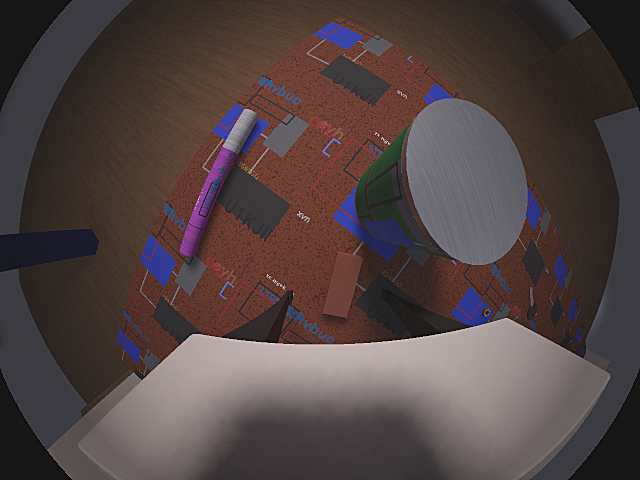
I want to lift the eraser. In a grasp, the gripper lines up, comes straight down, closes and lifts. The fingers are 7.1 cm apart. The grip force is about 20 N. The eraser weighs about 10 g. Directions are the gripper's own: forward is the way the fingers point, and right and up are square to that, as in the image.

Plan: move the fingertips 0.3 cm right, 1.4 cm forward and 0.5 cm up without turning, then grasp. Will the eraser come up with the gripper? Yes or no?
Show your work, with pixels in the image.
Open fingertips: (298, 283) and (380, 283)
Their height above the table: 0.5 cm
Way in: clear.
The fingers overlap it by 0.7 cm from their tips.
Width at the pads: 2.2 cm
Once gripped, the pads press on it about 10° from head-on.
Weight: about 10 g
Center of mass: (341, 284), 0.0 cm horizontally from the middle of where it's gripped
The pads can hold that.
Answer: Yes
